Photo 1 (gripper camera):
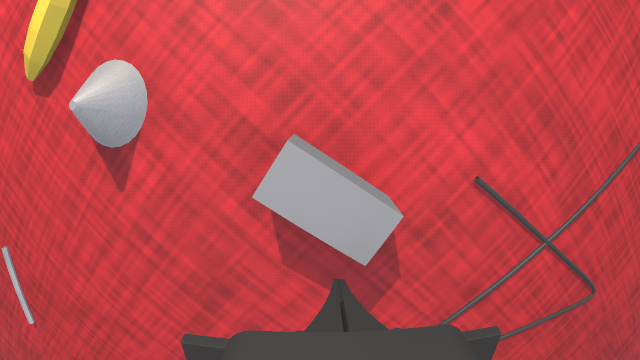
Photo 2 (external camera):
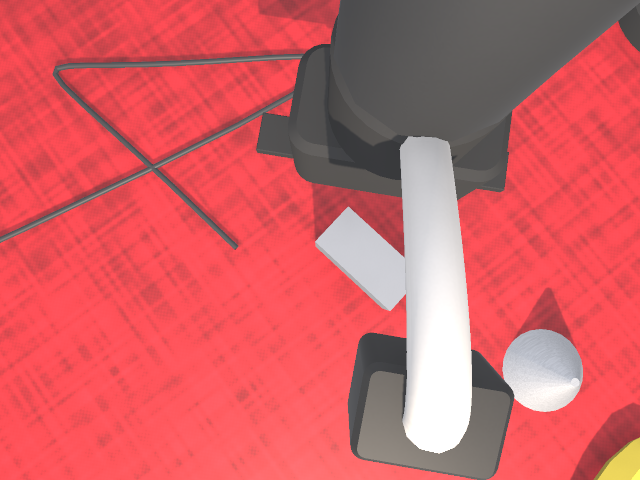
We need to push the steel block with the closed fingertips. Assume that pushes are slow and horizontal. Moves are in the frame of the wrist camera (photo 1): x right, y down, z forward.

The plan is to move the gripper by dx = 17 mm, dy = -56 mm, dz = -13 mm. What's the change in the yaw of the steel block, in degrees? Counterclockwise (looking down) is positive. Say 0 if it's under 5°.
60
